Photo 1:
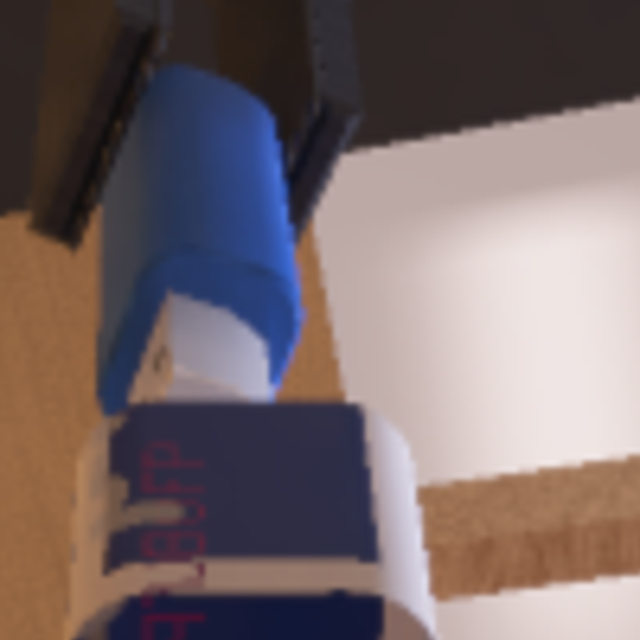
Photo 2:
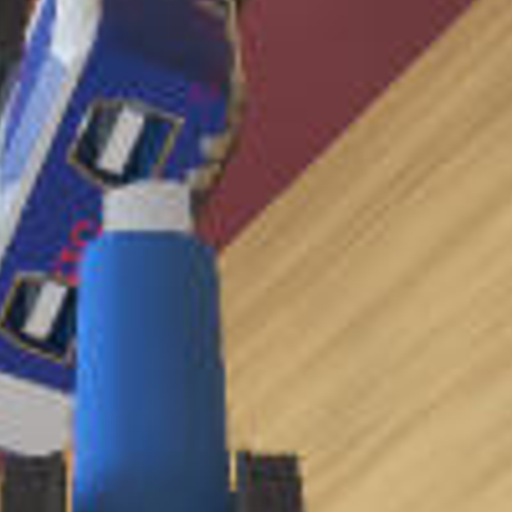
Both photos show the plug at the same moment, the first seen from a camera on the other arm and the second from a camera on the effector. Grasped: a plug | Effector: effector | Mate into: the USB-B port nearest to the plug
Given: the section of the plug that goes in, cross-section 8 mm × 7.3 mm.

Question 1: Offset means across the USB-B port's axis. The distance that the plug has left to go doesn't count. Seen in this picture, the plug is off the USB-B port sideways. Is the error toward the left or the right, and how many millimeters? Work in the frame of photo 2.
Toward the right, 2 mm
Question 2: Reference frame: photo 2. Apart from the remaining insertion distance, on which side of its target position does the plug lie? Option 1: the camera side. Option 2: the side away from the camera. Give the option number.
2
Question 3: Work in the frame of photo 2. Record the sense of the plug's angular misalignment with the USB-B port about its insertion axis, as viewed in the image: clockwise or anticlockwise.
anticlockwise
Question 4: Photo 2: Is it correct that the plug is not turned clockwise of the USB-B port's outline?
Yes
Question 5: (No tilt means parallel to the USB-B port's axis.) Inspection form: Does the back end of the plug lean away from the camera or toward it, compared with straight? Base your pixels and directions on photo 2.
The back end leans 4.1° away from the camera.
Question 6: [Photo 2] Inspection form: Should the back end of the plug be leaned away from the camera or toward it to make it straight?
The back end should be leaned 4.1° toward the camera.
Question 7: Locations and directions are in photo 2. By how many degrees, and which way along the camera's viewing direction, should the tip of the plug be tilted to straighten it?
4.1° away from the camera
